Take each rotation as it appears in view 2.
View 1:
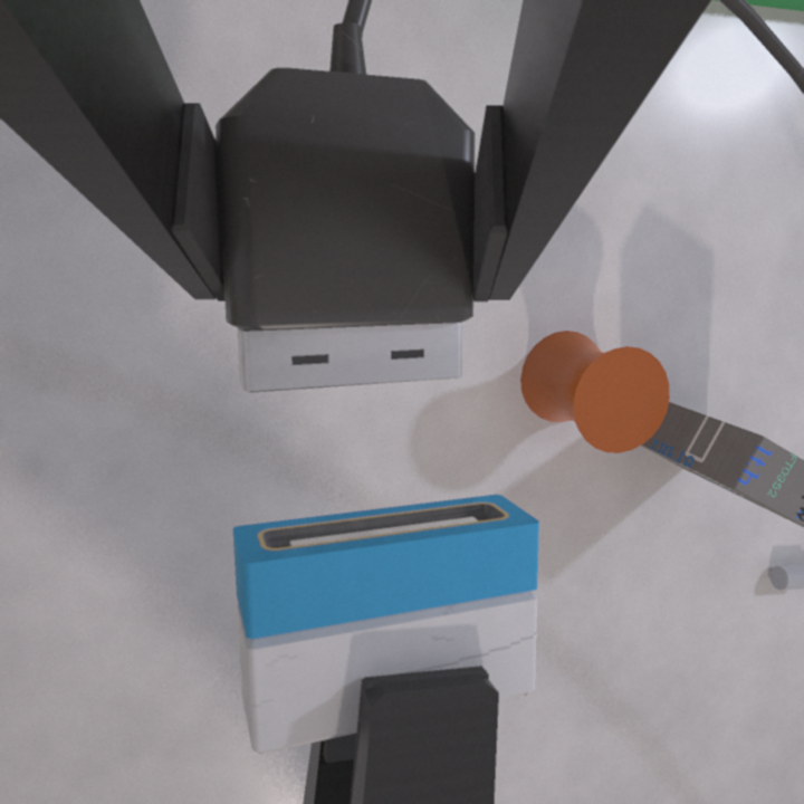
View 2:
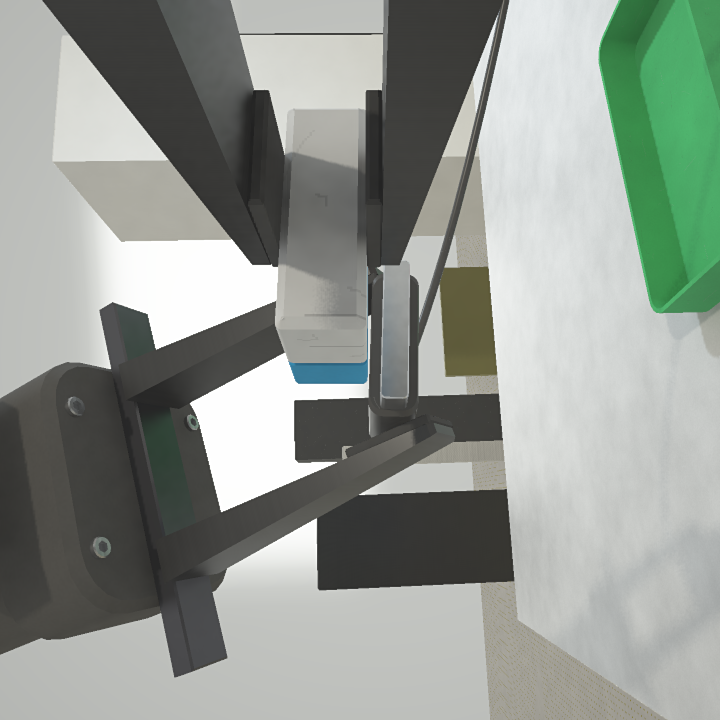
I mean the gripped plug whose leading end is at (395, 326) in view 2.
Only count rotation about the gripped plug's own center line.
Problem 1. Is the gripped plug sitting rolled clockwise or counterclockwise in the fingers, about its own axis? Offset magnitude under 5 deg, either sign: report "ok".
Clockwise
